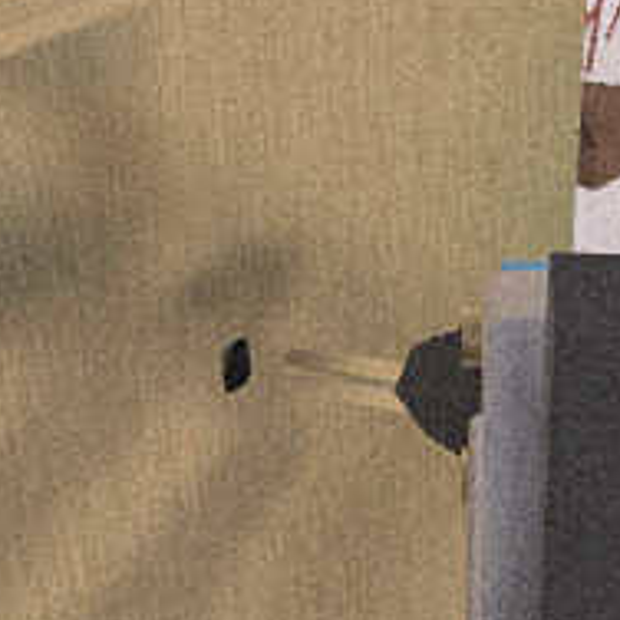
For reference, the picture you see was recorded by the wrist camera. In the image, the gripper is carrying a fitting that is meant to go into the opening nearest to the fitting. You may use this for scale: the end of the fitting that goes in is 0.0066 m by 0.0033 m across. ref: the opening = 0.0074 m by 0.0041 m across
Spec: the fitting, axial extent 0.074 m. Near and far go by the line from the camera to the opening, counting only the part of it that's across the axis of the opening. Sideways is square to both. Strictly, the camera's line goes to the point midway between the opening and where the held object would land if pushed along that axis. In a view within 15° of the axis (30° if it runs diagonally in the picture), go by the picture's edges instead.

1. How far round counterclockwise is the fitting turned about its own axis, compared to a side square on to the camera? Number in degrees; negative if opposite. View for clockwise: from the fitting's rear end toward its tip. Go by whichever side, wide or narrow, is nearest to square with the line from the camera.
-24
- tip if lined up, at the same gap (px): [286, 402]
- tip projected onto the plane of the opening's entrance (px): [247, 333]
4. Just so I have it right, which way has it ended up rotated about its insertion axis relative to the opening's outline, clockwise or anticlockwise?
Anticlockwise
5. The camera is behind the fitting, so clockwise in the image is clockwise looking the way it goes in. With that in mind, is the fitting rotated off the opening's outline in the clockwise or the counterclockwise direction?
It's rotated off in the counterclockwise direction.
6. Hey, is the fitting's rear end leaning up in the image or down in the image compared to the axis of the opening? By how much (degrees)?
19 degrees up
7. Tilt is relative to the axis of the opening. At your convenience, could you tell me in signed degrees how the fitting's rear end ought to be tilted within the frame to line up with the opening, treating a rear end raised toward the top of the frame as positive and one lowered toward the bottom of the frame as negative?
-19°
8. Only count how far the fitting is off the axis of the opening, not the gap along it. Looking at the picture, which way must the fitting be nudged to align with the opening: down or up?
Down
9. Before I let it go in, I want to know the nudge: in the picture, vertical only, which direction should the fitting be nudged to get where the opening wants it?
Down
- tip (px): [297, 369]
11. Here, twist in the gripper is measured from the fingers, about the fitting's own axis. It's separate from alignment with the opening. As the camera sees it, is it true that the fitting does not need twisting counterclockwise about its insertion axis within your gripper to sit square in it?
Yes
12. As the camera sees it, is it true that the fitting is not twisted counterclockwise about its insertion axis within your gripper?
No
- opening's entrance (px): [236, 365]
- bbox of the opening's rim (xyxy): [221, 337, 251, 393]
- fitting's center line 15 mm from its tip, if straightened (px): [387, 433]
